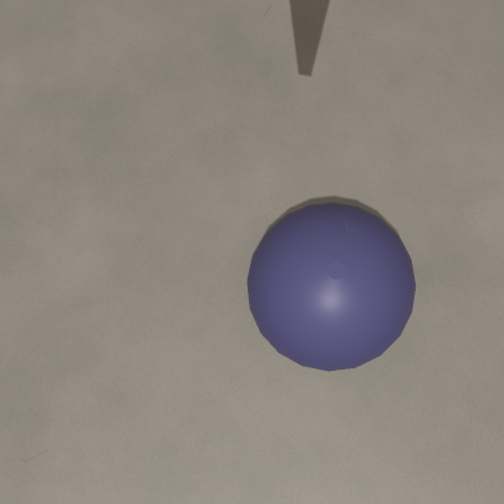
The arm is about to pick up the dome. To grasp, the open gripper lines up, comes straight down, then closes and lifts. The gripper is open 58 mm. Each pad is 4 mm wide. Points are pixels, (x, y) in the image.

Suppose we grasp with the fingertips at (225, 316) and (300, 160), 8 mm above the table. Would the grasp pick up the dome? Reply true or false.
false
